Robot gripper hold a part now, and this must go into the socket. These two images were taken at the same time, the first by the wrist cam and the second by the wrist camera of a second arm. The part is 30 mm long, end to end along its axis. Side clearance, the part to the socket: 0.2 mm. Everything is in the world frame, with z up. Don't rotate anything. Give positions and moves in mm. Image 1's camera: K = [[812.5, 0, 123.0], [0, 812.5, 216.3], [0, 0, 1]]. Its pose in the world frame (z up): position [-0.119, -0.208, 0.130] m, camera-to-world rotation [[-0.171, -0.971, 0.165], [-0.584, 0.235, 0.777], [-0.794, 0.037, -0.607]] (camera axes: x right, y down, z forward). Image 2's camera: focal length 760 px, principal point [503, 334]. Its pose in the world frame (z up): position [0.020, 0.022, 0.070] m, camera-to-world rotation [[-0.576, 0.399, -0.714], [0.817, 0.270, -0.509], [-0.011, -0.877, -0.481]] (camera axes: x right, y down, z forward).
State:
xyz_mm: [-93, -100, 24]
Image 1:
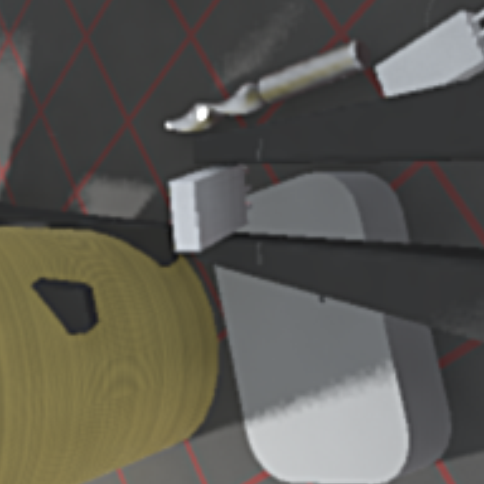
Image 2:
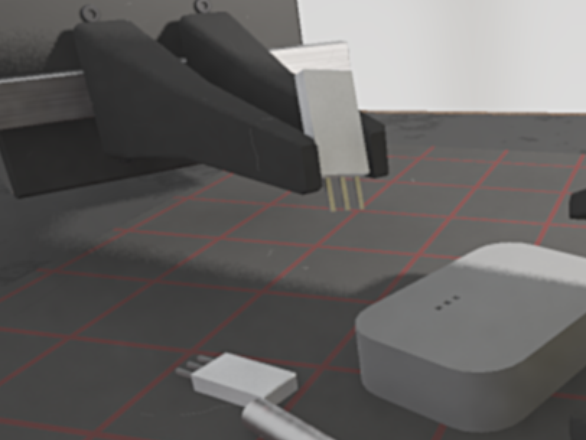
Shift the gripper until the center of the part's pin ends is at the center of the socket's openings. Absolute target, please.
[-113, -89, -4]
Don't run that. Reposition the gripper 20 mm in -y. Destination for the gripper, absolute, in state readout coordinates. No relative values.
[-93, -120, 24]
